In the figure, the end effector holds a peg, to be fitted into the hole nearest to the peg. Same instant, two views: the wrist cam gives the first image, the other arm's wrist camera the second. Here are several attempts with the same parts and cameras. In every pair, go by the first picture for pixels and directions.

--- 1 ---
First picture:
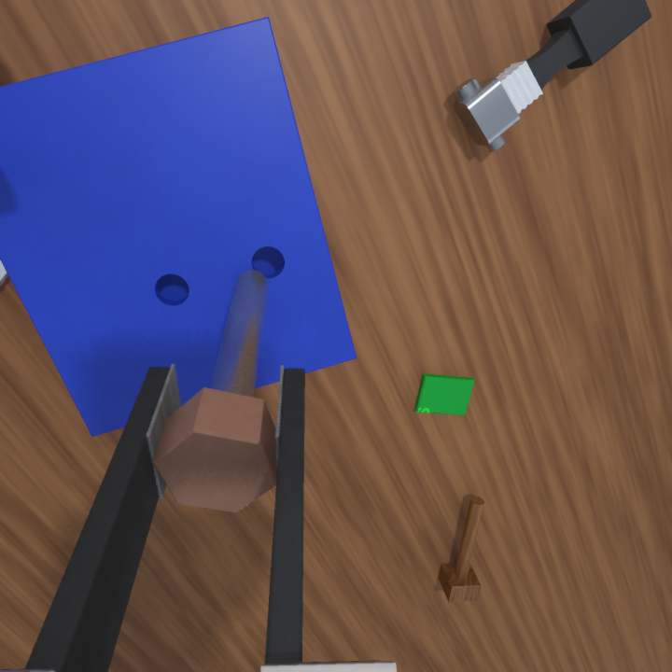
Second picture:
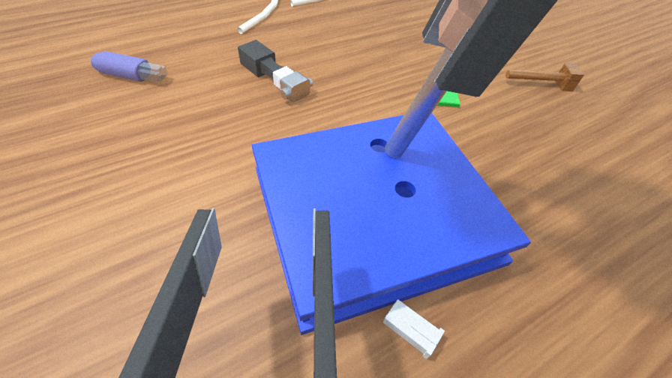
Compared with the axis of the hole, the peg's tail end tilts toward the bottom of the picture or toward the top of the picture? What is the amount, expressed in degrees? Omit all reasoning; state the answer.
12° down
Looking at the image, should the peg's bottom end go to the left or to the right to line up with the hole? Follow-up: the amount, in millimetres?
6 mm right
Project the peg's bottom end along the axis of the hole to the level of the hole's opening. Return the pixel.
x=252, y=282
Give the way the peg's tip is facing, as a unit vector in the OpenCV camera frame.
[-0.04, -0.55, 0.83]

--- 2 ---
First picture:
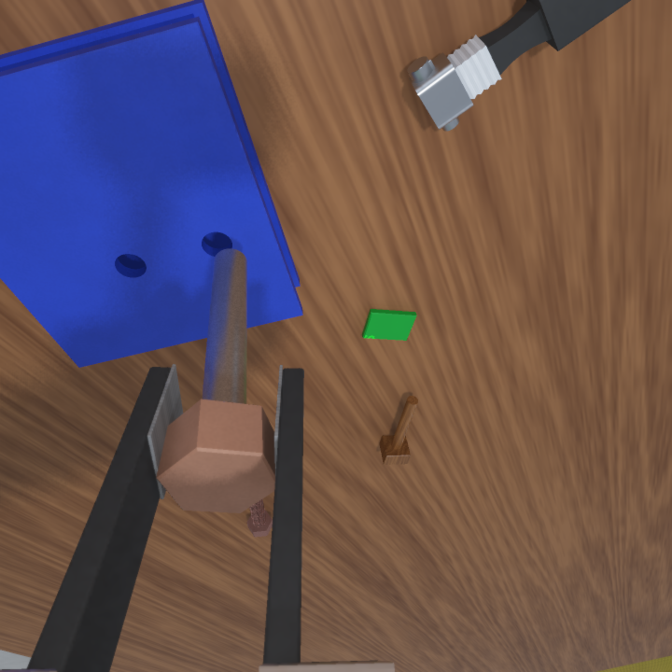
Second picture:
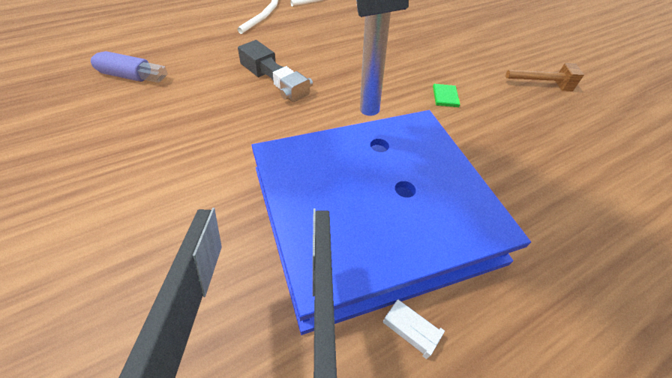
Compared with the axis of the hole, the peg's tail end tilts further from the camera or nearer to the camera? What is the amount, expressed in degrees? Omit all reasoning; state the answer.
4° nearer
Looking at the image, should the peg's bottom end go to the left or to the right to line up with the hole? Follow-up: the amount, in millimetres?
5 mm left
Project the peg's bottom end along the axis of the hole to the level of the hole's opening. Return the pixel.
x=232, y=226
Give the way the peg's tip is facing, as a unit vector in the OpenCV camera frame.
[-0.12, -0.66, 0.74]

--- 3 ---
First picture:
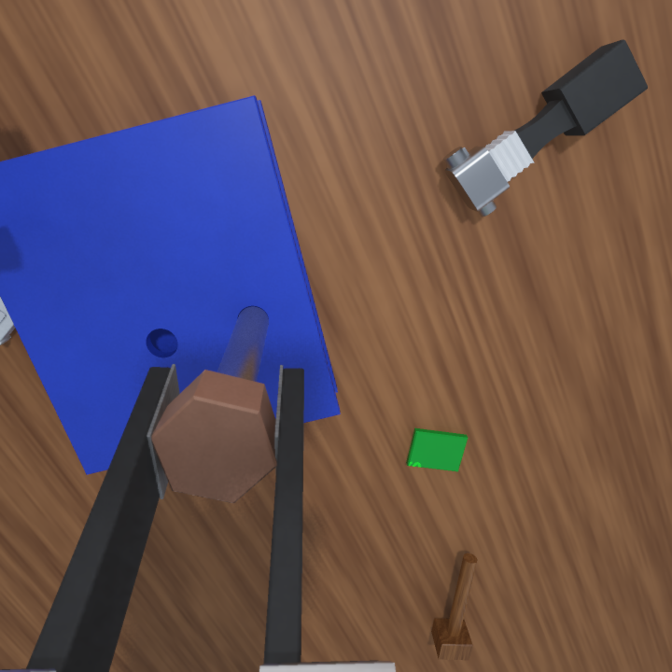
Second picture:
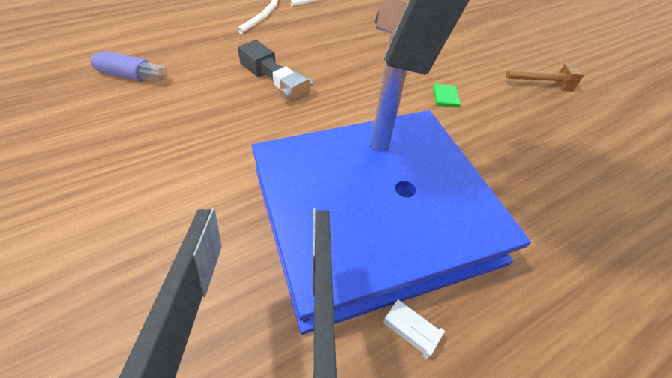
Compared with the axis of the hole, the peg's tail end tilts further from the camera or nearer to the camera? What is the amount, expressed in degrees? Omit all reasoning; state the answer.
0°
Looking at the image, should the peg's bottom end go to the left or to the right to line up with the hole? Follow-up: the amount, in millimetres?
0 mm
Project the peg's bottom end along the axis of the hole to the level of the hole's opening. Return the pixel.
x=253, y=321
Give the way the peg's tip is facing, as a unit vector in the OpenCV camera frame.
[-0.05, -0.34, 0.94]

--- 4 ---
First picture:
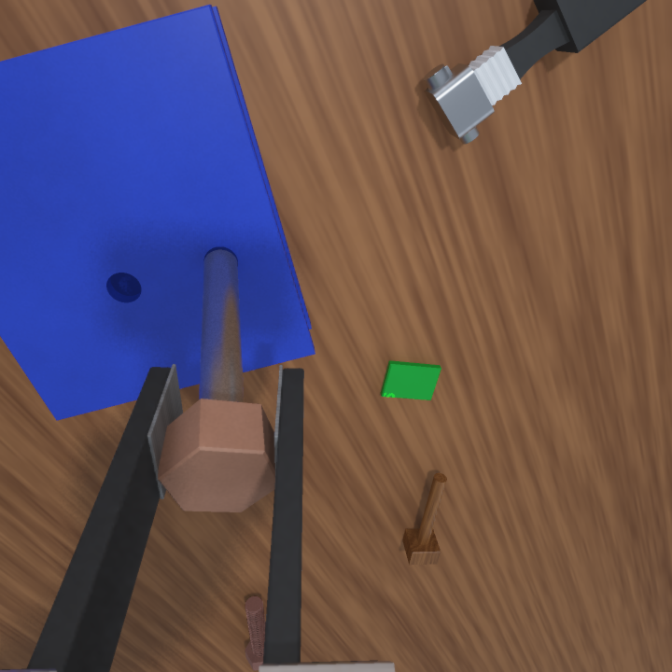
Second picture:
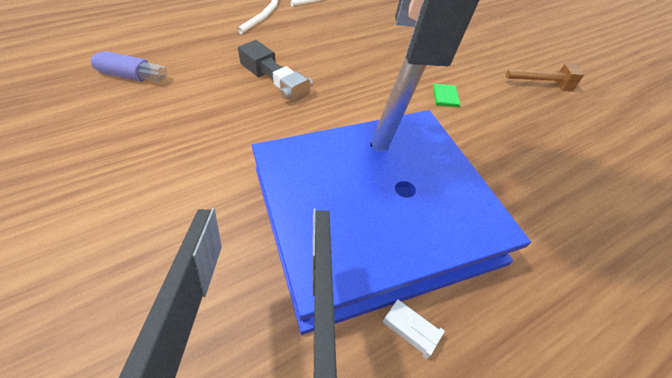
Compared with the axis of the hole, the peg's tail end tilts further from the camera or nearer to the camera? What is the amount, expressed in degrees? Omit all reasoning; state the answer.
10° further
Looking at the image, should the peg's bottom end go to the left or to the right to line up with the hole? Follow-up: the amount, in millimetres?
0 mm
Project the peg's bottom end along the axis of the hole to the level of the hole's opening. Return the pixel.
x=221, y=262
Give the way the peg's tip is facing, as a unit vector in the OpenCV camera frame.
[-0.16, -0.66, 0.74]
